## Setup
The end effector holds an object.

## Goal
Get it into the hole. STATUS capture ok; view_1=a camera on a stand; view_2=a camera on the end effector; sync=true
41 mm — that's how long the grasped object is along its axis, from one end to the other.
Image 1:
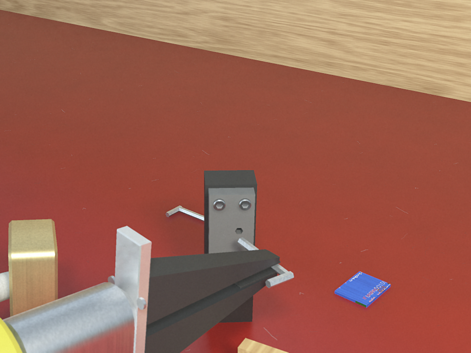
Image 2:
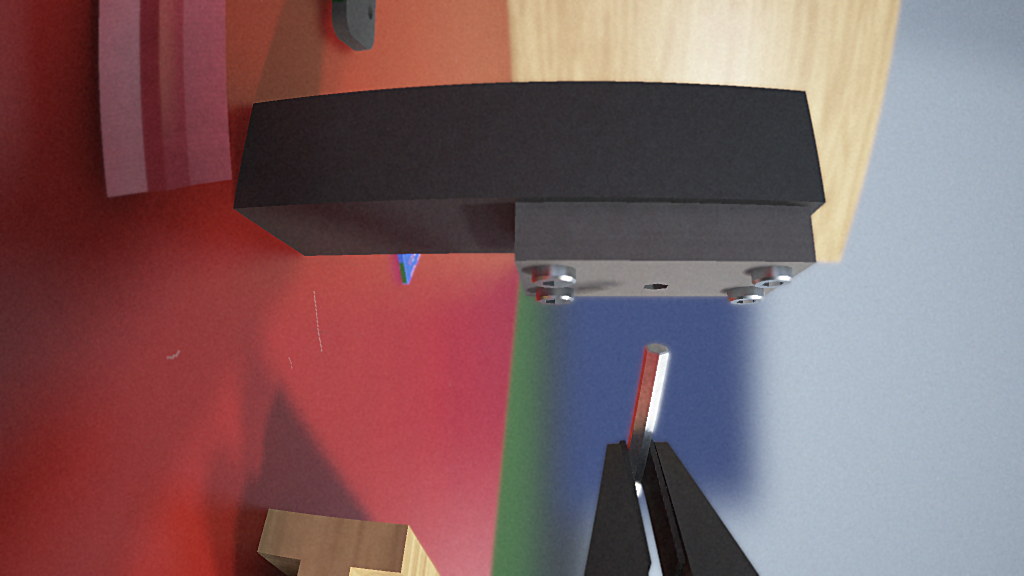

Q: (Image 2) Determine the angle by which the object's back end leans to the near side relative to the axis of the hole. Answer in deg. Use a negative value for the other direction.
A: -33
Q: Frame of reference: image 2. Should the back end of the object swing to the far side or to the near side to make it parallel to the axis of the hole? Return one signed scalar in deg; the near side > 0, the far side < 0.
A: +33
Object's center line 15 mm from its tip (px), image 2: (643, 421)
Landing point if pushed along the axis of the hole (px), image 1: (238, 231)
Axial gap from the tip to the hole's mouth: 10.5 mm
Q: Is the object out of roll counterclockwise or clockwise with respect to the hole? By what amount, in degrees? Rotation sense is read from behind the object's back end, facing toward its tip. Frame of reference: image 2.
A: 5° clockwise
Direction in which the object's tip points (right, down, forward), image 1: [-0.62, -0.41, 0.67]
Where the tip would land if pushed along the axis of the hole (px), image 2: (655, 286)
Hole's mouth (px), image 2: (655, 286)
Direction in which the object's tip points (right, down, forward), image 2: [0.05, -0.92, -0.38]
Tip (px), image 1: (240, 240)
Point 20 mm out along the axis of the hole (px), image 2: (657, 405)
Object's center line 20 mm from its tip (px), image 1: (264, 258)
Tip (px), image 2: (657, 347)
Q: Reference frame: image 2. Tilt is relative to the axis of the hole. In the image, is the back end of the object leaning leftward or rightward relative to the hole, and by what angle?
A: Leftward, 10°
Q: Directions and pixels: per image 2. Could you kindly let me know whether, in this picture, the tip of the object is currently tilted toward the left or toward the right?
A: The tip is tilted toward the right.
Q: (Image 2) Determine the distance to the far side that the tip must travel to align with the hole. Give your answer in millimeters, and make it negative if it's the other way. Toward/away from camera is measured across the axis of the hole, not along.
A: +0.1
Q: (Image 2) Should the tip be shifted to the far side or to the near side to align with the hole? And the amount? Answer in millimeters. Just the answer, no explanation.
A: 0.1 mm to the far side
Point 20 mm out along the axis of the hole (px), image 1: (242, 249)
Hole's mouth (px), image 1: (239, 231)
